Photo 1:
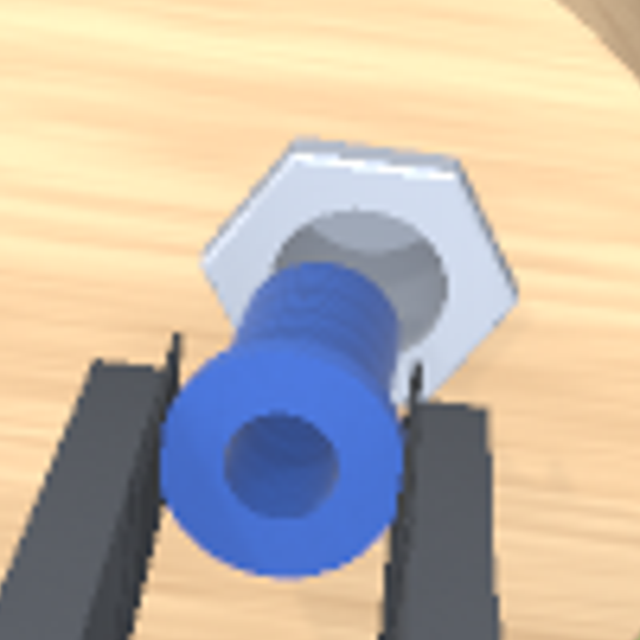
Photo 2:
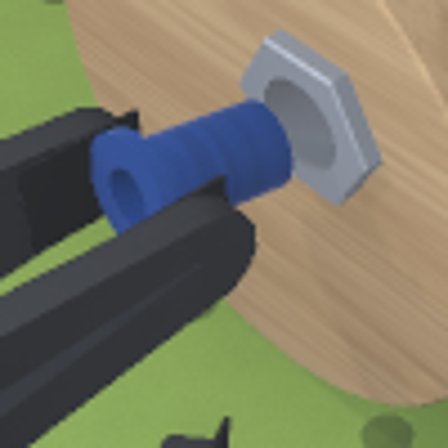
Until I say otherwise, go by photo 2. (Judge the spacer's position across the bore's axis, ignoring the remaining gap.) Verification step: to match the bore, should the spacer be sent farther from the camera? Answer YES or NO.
NO

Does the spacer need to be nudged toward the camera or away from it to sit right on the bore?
Toward it

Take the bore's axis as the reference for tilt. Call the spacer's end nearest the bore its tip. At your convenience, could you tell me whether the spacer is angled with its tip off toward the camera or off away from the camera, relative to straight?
Away

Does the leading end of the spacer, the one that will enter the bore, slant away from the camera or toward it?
away

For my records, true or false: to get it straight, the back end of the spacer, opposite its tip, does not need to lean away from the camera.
False

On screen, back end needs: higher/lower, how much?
Lower, 8.0°

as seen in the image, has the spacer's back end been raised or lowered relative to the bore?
it's been raised.

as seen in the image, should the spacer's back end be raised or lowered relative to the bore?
it should be lowered.
